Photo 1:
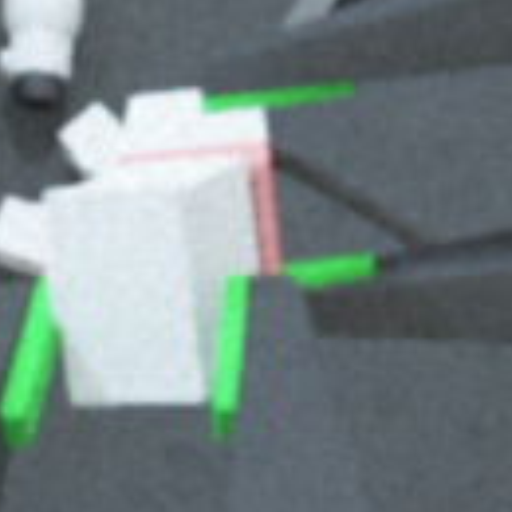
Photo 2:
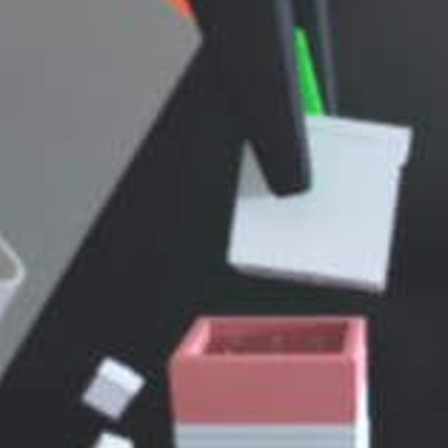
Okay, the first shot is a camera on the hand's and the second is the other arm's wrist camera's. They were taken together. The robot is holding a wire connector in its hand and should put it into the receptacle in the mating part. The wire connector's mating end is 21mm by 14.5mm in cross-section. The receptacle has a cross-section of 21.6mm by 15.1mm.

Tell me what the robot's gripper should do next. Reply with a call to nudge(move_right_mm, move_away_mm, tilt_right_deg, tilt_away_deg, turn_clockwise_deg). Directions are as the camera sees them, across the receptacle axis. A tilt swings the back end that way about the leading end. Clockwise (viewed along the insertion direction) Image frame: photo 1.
nudge(0.5, 5.6, 21, 5, 2)
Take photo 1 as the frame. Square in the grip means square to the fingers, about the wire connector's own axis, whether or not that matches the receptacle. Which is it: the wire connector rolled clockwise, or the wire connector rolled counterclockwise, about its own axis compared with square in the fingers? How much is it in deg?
Counterclockwise, 5°
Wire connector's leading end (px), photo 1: [199, 246]
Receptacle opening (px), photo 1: [203, 264]
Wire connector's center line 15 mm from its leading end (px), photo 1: [148, 280]
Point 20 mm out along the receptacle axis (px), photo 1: [202, 329]
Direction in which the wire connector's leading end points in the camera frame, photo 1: [0.26, -0.10, 0.96]
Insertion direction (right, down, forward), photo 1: [-0.10, -0.21, 0.97]
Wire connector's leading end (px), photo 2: [309, 278]
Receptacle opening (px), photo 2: [272, 336]
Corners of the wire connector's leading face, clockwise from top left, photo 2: [228, 263], [383, 284], [381, 291], [241, 272]
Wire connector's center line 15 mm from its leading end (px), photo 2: [323, 174]
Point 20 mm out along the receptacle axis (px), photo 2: [265, 200]
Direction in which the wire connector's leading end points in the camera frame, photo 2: [-0.13, 0.99, -0.04]
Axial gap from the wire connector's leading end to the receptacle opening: 8.8 mm
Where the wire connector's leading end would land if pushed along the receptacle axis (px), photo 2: [311, 337]
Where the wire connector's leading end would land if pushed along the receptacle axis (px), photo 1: [199, 222]
